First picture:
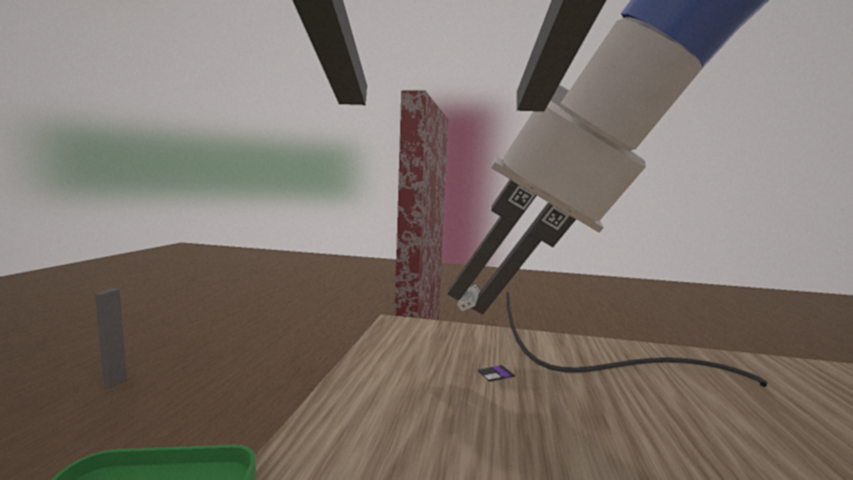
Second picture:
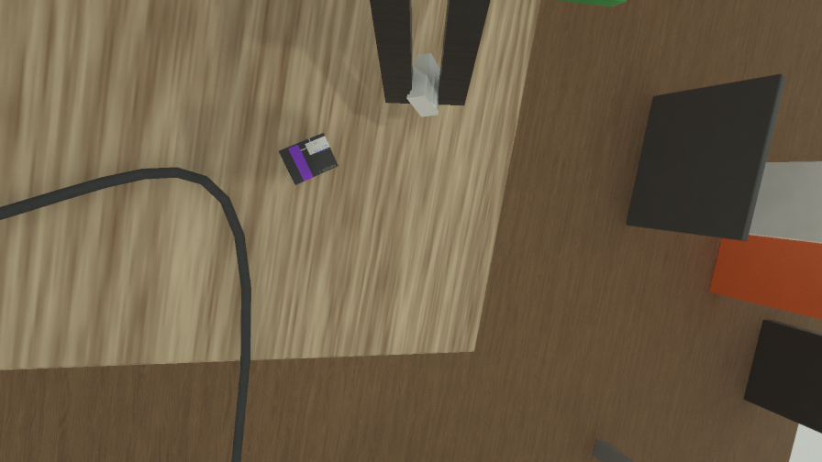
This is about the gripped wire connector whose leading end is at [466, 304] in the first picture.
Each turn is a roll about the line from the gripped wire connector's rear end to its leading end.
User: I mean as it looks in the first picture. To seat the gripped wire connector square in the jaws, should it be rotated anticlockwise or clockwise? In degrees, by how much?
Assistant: Anticlockwise, 25°

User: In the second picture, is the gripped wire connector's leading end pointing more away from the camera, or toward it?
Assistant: Away

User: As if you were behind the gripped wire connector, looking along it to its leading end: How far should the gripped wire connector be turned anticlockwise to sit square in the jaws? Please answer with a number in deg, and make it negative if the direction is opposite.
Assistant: -25

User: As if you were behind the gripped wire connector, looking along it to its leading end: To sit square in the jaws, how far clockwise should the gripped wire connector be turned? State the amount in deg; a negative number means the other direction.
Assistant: 25
